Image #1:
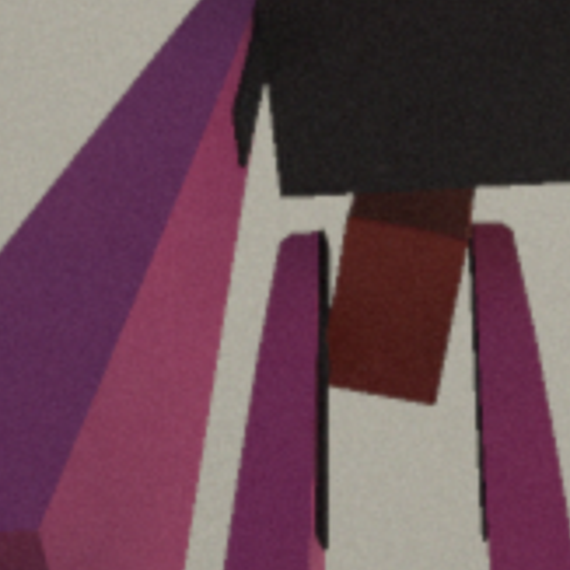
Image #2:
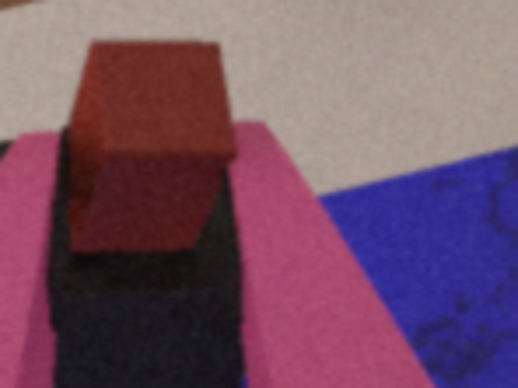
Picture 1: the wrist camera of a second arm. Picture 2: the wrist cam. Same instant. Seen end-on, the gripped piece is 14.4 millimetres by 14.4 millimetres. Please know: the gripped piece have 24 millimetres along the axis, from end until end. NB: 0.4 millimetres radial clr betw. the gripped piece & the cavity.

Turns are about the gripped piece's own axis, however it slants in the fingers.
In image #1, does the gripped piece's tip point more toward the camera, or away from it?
toward
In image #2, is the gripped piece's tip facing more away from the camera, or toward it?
away
